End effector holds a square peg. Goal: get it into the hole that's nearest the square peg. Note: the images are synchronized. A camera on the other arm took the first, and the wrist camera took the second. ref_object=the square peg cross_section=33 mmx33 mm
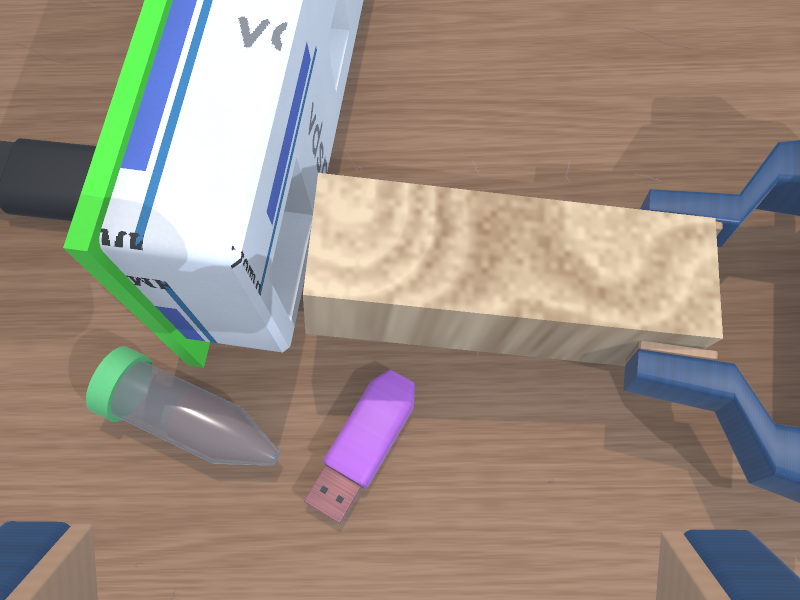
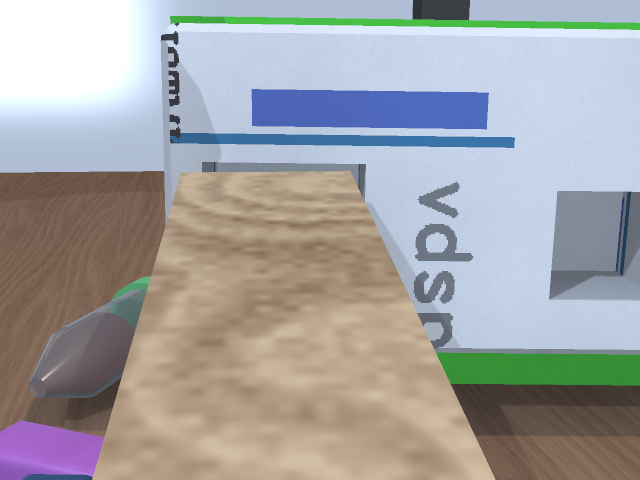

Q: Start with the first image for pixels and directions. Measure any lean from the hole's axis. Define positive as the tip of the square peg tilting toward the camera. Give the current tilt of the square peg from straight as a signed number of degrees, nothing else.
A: 8
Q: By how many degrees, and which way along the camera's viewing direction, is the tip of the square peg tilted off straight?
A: 8° toward the camera
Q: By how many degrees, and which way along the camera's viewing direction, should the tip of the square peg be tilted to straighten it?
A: 8° away from the camera
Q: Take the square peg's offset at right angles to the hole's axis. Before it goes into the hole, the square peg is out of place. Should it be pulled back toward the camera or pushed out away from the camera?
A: Pushed out
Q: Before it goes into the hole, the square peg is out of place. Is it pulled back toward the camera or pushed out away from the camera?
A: Pulled back
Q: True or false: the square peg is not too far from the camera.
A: True
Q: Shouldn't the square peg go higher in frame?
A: Yes
